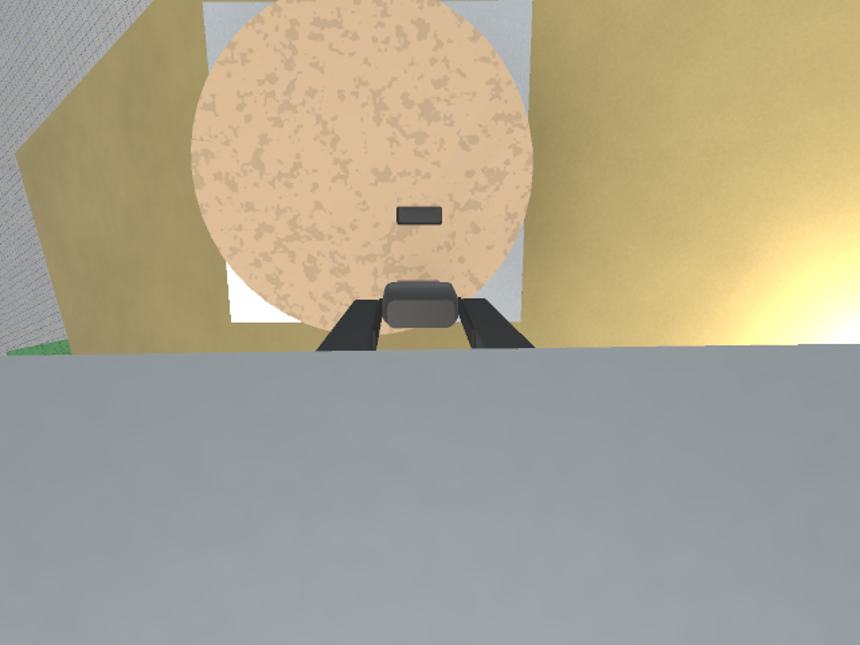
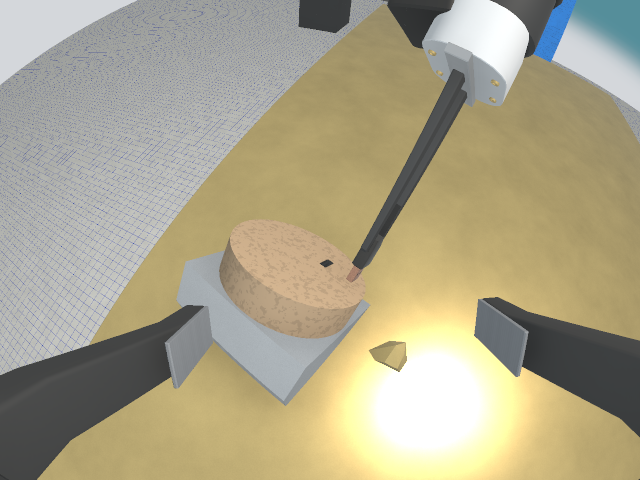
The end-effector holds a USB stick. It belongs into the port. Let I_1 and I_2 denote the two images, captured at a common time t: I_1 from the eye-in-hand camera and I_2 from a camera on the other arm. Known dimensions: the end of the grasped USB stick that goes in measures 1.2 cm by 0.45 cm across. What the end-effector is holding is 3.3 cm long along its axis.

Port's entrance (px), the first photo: x=419, y=215
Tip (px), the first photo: x=418, y=287
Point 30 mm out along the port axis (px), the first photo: x=415, y=223
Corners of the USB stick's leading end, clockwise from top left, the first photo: x=397, y=280, x=439, y=279, x=439, y=295, x=397, y=295
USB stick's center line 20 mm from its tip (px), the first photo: x=419, y=302
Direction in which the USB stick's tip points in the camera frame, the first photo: [-0.04, -0.24, 0.97]
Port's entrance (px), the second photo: x=326, y=263
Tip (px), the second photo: x=351, y=278
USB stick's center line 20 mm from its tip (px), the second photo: x=366, y=253
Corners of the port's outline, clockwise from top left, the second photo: x=319, y=263, x=327, y=259, x=334, y=263, x=325, y=267
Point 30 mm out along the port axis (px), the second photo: x=346, y=225
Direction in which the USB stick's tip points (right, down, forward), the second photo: [-0.44, 0.83, 0.35]
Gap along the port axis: 1.7 mm
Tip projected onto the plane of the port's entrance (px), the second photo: x=350, y=280
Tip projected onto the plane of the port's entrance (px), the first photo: x=418, y=286
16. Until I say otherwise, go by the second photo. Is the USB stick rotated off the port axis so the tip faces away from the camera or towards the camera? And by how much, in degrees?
3 deg towards
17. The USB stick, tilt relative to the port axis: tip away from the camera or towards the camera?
Towards
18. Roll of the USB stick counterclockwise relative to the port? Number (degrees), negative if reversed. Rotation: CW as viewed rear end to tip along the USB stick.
0
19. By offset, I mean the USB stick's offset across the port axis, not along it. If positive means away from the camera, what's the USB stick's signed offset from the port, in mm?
-5.3 mm
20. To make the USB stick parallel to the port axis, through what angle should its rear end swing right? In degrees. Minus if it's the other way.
-1
